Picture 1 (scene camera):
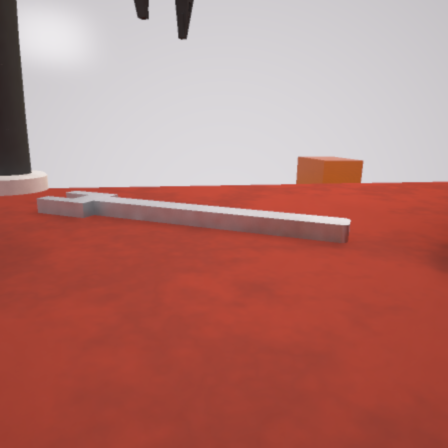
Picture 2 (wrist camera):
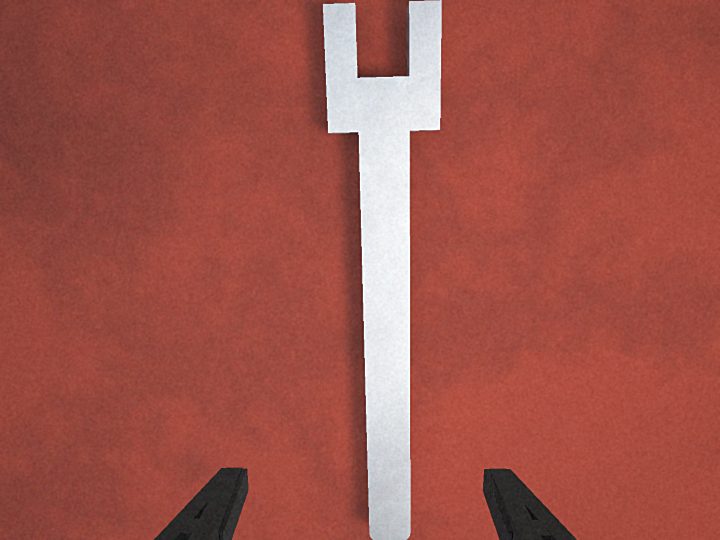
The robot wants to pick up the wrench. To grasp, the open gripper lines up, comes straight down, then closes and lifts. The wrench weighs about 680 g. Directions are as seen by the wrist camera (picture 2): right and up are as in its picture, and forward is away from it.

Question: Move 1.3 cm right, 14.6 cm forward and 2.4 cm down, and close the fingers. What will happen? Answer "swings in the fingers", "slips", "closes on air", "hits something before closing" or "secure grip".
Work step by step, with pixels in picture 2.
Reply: Open fingertips: (338, 401) and (435, 402)
Their height above the table: 0.9 cm
Way in: clear.
The fingers overlap it by 0.4 cm from their tips.
Width at the pads: 2.1 cm
Once gripped, the pads press on it head-on.
Weight: about 680 g
Center of mass: (385, 281), 6.3 cm horizontally from the middle of where it's gripped
That's more twist than the pads can resist.
Answer: swings in the fingers
